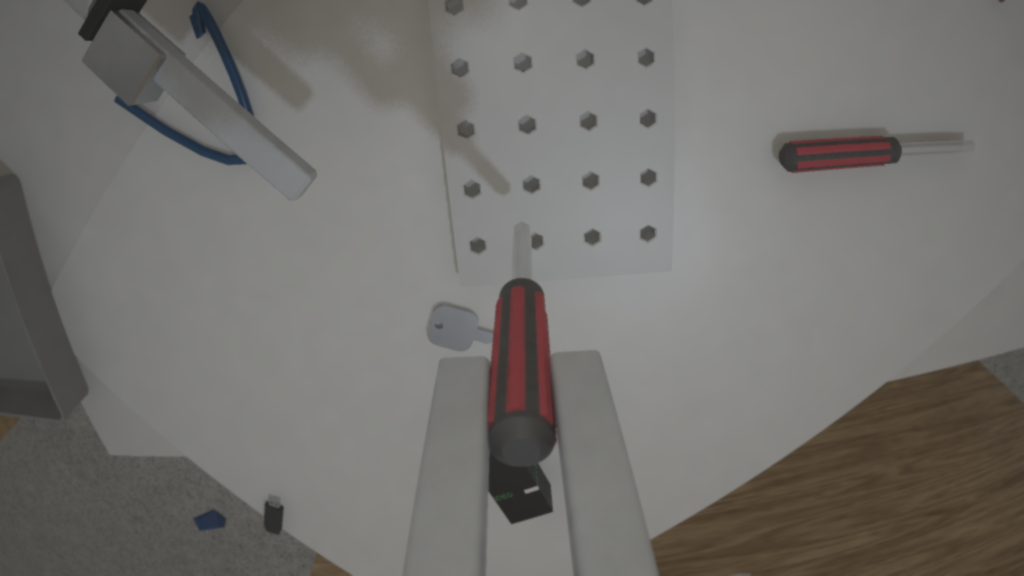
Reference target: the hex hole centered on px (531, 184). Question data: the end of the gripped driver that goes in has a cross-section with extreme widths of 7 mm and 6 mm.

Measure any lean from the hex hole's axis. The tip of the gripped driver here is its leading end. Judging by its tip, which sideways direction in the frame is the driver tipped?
Right

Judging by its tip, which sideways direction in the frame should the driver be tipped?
Left

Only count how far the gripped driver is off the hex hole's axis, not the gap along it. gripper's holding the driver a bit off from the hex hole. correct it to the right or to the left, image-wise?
to the right

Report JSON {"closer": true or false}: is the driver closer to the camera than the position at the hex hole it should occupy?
{"closer": false}

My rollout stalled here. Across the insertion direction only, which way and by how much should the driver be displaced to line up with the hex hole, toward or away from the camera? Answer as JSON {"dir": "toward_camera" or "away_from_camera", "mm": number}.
{"dir": "toward_camera", "mm": 10.1}
